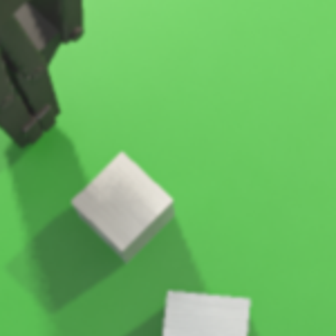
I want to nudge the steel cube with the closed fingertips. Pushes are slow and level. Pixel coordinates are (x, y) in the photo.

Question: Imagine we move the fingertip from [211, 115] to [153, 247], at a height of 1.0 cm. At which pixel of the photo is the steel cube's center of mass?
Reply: [124, 208]

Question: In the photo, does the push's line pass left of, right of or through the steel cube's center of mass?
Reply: Right of it

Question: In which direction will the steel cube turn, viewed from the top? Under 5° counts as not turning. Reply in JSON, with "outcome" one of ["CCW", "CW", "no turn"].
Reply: {"outcome": "CW"}
